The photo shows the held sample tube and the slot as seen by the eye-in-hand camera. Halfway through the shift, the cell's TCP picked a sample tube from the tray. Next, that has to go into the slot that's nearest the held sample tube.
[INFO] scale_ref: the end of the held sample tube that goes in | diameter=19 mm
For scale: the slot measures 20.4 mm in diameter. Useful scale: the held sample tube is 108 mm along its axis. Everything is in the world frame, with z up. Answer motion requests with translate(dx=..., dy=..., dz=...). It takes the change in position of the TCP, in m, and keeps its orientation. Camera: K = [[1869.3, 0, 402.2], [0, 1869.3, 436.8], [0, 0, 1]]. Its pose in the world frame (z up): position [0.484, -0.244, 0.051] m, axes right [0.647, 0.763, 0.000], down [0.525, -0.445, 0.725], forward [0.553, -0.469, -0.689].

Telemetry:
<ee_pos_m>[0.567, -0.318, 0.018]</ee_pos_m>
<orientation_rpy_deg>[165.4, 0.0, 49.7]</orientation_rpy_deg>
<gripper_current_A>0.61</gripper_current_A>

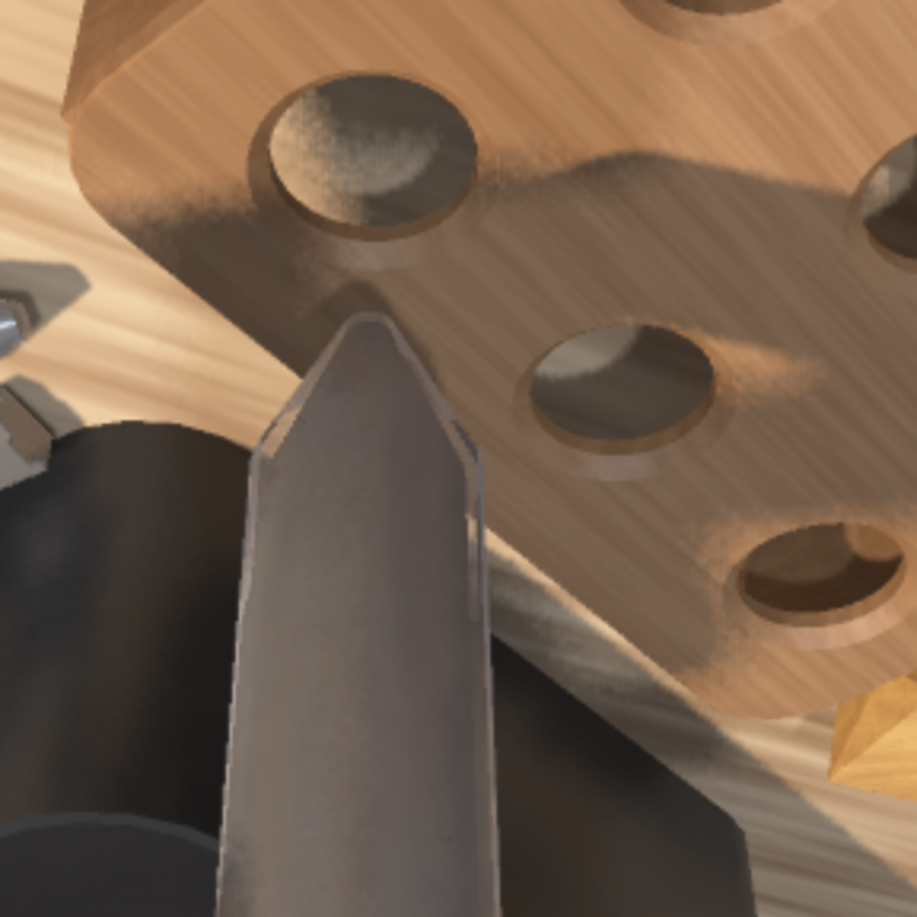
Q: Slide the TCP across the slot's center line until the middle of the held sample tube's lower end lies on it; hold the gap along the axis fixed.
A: translate(dx=0.000, dy=0.000, dz=0.000)
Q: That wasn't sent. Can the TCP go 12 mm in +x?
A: translate(dx=0.012, dy=0.000, dz=0.000)
